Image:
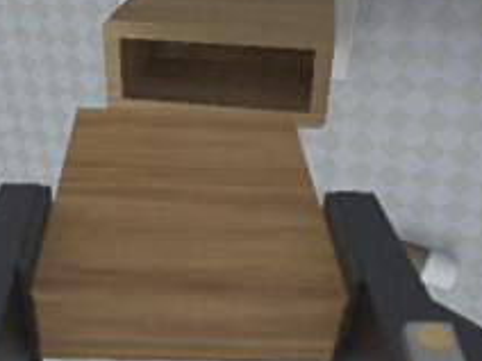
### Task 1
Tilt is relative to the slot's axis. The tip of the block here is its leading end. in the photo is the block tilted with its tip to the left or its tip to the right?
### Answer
left
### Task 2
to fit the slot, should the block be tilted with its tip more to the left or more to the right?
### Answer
right
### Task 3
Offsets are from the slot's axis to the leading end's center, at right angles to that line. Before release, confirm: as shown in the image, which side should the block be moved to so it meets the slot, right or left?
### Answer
Right
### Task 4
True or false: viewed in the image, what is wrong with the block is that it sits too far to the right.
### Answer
False
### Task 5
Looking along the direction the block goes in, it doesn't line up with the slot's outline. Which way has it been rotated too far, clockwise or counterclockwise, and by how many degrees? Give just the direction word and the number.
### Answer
clockwise 3
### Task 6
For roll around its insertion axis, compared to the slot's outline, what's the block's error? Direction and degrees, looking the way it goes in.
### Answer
Clockwise 3°
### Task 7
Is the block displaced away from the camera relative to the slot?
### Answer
Yes
